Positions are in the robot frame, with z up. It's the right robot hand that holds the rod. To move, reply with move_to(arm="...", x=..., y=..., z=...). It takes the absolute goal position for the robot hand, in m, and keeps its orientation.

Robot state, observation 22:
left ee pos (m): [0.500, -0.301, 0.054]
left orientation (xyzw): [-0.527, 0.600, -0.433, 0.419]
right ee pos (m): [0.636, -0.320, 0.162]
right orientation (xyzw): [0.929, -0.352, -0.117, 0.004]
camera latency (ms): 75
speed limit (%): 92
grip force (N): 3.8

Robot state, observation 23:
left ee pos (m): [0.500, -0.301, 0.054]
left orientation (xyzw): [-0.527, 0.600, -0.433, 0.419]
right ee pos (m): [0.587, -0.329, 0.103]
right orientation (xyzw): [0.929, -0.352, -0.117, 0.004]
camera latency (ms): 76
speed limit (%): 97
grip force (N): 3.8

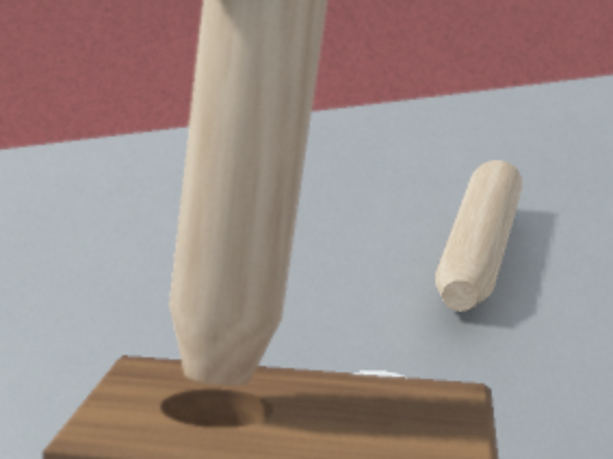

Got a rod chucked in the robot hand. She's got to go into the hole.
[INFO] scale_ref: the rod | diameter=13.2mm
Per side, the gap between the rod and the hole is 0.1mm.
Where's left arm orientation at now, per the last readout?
[-0.527, 0.600, -0.433, 0.419]
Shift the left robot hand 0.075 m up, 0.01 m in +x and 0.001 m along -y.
move_to(arm="left", x=0.510, y=-0.302, z=0.129)
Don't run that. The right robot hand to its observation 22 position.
move_to(arm="right", x=0.636, y=-0.320, z=0.162)
